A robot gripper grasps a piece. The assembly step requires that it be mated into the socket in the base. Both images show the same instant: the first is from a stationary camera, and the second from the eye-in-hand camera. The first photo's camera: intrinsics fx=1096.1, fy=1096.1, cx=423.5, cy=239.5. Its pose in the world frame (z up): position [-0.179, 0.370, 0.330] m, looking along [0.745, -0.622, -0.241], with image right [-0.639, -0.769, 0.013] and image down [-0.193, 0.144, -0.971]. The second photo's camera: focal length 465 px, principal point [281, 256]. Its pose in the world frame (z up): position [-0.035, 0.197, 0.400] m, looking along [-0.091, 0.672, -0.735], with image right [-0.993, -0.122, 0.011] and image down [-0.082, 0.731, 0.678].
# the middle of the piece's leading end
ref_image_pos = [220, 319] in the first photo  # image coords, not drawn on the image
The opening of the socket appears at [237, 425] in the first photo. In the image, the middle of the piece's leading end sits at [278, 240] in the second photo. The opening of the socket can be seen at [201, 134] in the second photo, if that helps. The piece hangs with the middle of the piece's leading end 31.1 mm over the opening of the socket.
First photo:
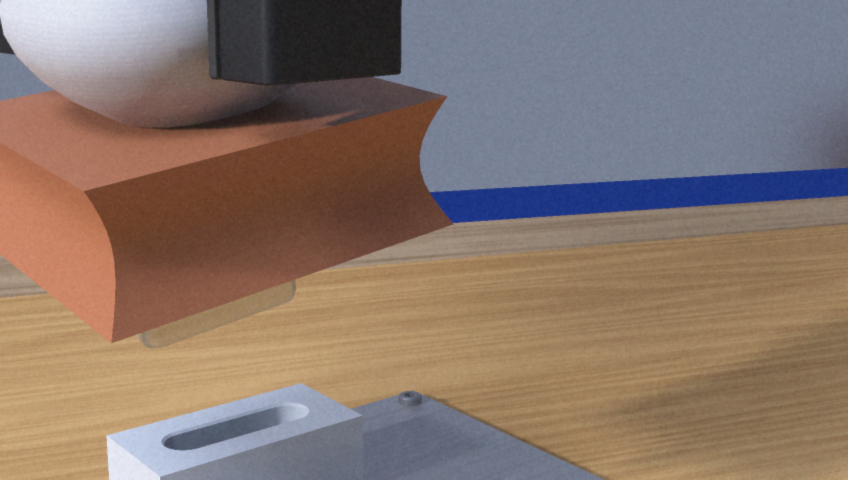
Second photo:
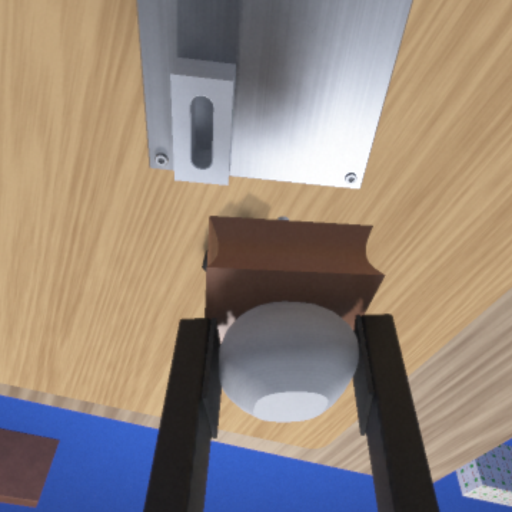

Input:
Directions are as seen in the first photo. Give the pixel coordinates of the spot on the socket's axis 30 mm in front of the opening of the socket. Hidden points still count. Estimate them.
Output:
[233, 262]
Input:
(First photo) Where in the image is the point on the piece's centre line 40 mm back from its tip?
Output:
[181, 36]
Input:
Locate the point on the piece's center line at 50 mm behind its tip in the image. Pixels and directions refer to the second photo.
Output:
[288, 382]
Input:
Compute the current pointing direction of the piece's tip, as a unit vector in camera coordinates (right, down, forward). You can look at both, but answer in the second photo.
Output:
[-0.06, -0.78, 0.62]
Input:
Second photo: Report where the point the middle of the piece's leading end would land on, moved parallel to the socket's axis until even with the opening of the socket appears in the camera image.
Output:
[277, 187]
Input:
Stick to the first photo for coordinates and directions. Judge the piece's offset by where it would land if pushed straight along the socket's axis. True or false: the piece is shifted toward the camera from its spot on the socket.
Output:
True
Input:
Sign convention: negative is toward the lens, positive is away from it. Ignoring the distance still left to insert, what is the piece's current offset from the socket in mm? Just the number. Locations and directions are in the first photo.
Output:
-34.7
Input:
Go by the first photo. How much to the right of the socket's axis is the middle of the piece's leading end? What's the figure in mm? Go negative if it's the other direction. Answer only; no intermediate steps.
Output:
-2.1
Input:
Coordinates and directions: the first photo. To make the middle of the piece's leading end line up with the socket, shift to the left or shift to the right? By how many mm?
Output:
right, 2.1 mm
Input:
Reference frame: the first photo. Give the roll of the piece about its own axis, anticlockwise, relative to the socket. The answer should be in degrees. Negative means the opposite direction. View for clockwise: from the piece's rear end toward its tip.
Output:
-1
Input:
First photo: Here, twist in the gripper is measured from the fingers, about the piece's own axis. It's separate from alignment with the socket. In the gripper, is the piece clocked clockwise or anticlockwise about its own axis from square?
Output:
clockwise
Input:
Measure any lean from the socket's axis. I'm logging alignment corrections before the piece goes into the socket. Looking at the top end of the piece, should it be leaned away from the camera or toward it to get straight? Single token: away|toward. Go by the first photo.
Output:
away
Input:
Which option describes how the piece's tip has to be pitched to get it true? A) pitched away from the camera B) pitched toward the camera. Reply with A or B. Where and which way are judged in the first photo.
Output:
B
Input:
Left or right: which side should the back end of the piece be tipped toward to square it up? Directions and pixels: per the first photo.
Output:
Right
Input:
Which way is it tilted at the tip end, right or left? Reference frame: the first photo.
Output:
right
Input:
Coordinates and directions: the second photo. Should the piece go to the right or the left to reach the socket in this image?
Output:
The left
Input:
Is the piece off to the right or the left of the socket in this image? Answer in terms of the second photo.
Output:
The right
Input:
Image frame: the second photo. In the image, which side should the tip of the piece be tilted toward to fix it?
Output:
Right
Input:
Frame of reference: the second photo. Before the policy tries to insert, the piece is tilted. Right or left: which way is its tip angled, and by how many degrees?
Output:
Left, 4 degrees
